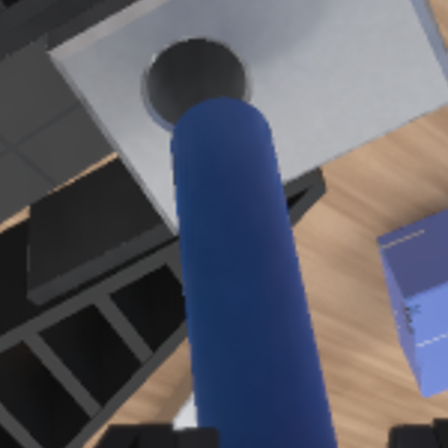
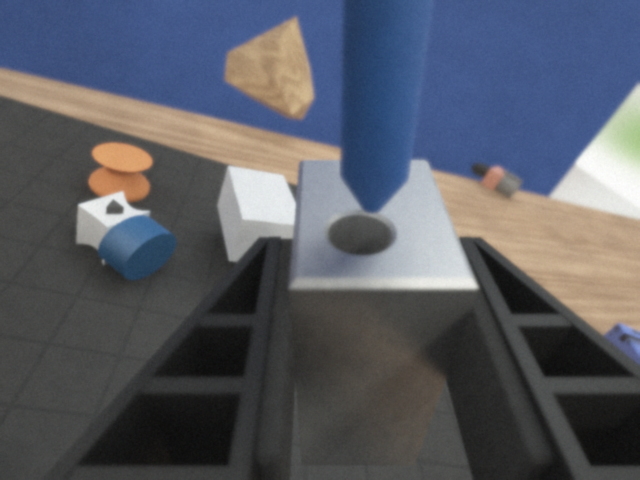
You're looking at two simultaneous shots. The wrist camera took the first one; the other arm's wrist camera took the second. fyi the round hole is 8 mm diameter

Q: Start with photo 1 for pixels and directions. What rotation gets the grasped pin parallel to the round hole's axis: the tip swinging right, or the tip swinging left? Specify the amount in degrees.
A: 1.5° right
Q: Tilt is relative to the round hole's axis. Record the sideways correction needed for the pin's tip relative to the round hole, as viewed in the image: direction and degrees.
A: Right, 1.5°
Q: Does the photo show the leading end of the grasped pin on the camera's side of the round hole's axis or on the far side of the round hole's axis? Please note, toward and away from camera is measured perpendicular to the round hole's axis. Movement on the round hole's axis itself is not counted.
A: far side
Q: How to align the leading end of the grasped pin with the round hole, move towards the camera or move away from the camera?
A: towards
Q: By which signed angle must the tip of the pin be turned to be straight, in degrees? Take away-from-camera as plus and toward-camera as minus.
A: -1.5°
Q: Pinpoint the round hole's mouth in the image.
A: (196, 88)
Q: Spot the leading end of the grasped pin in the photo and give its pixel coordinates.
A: (216, 113)
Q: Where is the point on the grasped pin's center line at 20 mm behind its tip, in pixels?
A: (239, 261)
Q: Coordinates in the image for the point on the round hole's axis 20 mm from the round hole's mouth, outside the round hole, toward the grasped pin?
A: (208, 237)
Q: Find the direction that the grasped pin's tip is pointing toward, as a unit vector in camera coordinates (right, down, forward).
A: [-0.05, -0.69, 0.72]
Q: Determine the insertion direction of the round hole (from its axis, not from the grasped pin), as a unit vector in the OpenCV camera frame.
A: [-0.03, -0.72, 0.70]
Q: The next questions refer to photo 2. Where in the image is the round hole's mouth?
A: (360, 231)
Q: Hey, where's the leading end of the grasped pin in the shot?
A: (371, 207)
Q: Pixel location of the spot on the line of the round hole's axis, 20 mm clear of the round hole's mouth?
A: (373, 62)
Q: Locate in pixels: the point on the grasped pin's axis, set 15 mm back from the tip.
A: (381, 80)
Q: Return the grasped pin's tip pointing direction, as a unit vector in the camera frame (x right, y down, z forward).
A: [0.01, 0.79, 0.62]
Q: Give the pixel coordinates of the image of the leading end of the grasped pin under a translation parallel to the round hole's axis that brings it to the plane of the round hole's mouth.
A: (369, 226)
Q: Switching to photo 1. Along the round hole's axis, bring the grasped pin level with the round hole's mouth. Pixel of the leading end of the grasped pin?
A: (214, 95)
